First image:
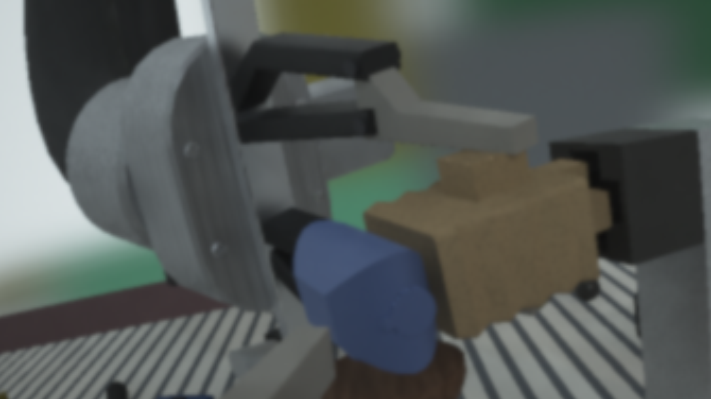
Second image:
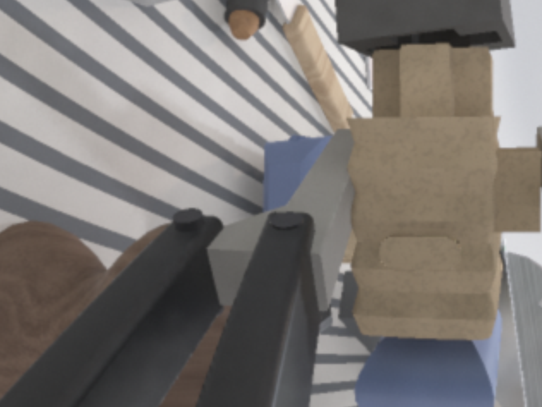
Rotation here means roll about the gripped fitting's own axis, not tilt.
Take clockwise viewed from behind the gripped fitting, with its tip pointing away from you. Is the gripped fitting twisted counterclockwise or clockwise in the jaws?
counterclockwise
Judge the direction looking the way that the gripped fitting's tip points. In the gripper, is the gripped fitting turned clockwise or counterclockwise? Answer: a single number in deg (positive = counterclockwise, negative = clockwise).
+6.5
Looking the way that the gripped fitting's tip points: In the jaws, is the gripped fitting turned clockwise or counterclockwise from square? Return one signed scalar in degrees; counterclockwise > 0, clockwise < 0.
+6.5
